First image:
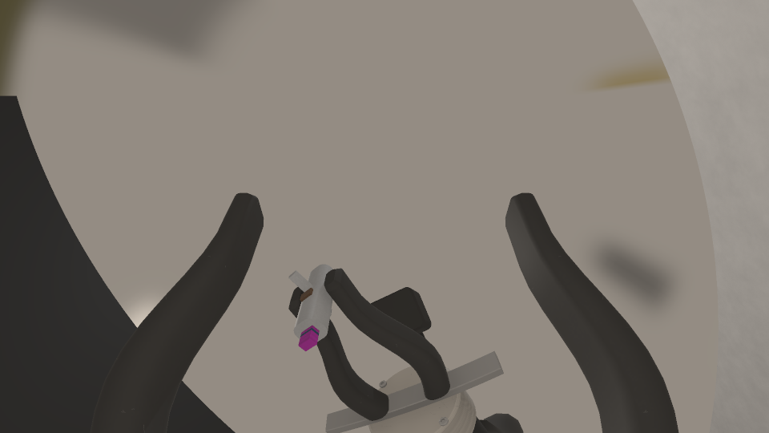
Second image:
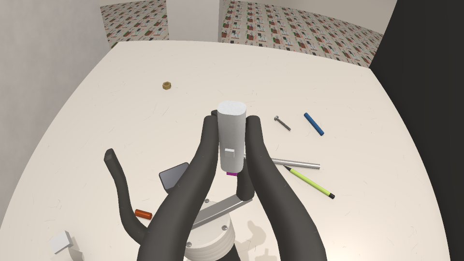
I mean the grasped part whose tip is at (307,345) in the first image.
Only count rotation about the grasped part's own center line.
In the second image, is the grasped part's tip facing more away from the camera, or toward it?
Away

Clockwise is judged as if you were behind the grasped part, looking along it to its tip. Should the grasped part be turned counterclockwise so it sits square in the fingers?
Yes
